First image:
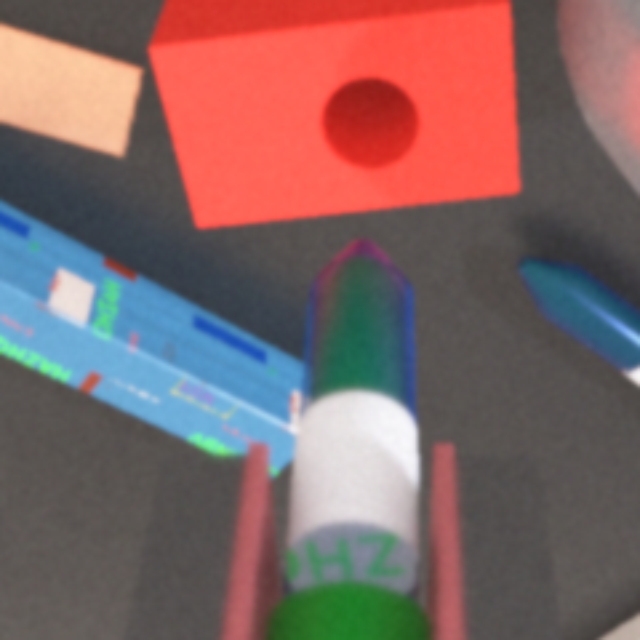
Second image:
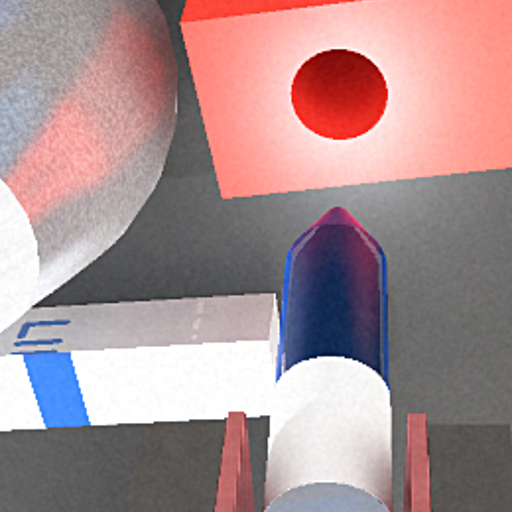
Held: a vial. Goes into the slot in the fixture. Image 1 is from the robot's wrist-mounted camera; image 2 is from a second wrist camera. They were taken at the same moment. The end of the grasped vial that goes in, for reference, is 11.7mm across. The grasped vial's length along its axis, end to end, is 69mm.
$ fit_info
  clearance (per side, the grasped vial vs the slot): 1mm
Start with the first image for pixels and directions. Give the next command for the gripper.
It's lined up and straight, so guide it straight in.
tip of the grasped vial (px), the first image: [363, 249]
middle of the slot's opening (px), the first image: [370, 124]
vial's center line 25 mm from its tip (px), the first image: [358, 382]
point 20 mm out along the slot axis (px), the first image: [367, 199]
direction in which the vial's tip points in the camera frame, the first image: [0.01, -0.70, 0.72]
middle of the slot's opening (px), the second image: [339, 95]
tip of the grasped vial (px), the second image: [337, 217]
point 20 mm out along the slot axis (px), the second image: [336, 168]
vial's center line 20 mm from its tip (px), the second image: [334, 317]
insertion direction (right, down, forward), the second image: [0.01, -0.70, 0.72]
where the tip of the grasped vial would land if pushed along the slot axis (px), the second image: [342, 95]
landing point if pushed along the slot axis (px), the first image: [367, 124]

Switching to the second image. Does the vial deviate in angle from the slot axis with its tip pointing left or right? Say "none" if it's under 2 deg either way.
none
